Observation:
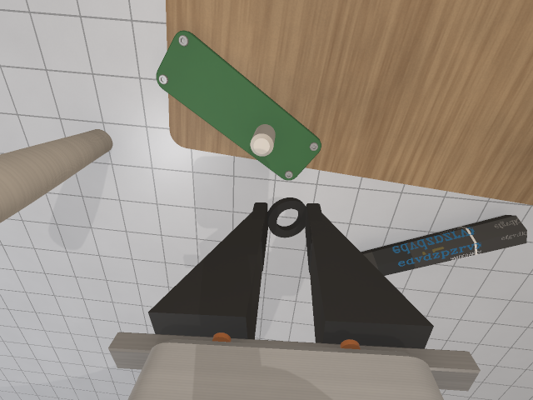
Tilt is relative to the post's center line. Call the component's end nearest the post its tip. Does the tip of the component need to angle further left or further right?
Further right
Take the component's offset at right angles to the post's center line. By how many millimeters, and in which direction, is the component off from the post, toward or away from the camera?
34 mm away from the camera
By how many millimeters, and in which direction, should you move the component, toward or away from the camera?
34 mm toward the camera
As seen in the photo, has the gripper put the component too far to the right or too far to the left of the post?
It has put it too far to the right.
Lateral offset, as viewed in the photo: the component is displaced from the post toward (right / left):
Right
